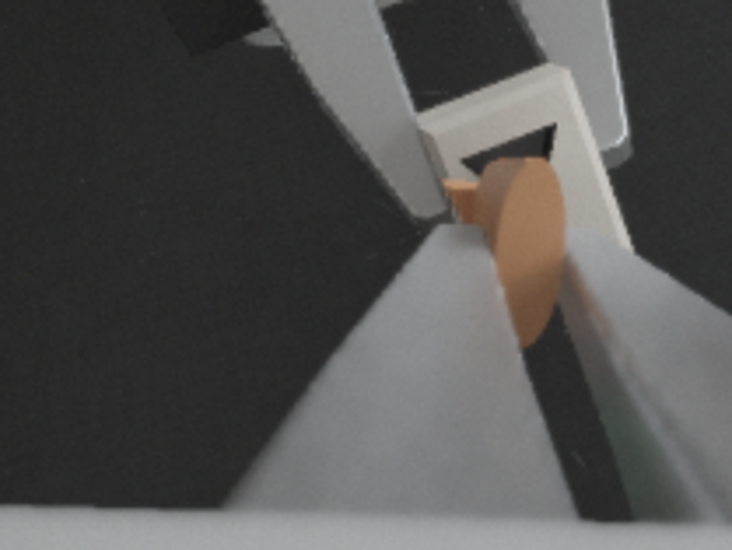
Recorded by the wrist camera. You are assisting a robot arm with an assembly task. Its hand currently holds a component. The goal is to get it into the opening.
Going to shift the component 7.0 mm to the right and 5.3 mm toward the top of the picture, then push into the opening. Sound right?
Not yet. Tilt the component's back end 3 deg to the left and 4 deg toward the bottom of the picture, pivoting on its tip. Roll it 26 deg anticlockwise, as seen from its back end. Then make that move, and guide it straight in.
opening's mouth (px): (517, 169)
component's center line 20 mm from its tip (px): (501, 226)
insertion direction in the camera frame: [0.00, -0.21, 0.98]
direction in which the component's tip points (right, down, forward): [-0.05, -0.15, 0.99]
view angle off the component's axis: 11 deg
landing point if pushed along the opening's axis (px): (478, 198)
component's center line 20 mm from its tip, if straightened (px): (494, 234)
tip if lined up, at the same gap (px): (524, 177)
